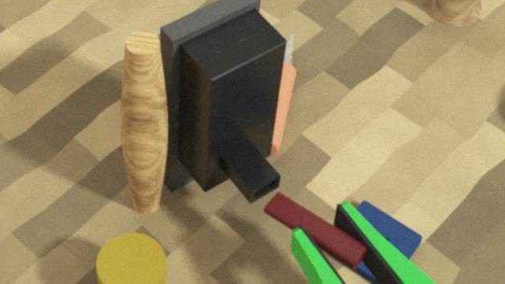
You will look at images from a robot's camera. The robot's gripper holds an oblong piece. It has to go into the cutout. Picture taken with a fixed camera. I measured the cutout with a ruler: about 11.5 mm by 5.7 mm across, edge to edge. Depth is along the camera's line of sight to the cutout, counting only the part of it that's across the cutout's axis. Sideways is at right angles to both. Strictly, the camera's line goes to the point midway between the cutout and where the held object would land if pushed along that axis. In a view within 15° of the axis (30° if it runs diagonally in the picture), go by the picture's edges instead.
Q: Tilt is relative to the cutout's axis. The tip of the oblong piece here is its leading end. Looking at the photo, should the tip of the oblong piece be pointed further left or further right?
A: It should be pointed further right.
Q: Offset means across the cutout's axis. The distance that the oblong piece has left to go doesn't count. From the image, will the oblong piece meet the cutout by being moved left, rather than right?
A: No
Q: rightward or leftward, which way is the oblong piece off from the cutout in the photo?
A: leftward
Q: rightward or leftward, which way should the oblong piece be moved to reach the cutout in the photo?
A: rightward
